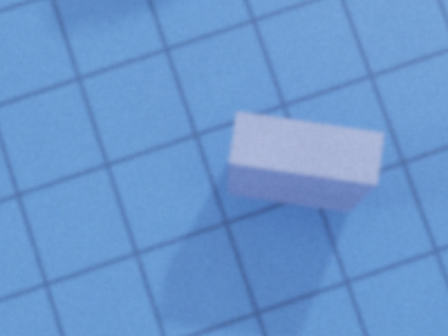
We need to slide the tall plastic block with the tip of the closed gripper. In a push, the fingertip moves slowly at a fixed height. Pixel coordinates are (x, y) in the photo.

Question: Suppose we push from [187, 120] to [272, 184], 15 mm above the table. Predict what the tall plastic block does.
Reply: It slides, and turns counterclockwise by about 15° (seen from above).
